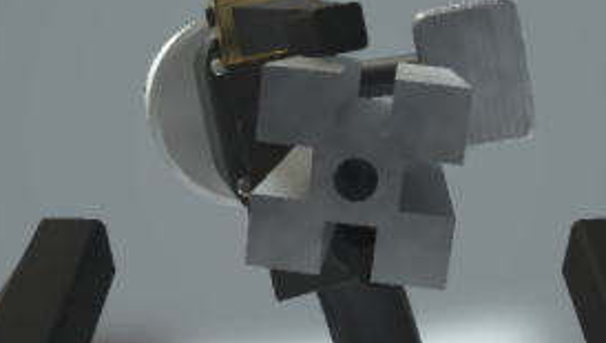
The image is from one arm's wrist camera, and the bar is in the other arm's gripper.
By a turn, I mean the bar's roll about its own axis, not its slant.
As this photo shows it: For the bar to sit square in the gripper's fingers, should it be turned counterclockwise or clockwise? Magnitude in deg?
17 degrees counterclockwise
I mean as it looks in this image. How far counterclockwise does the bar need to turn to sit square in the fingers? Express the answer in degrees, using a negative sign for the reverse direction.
17
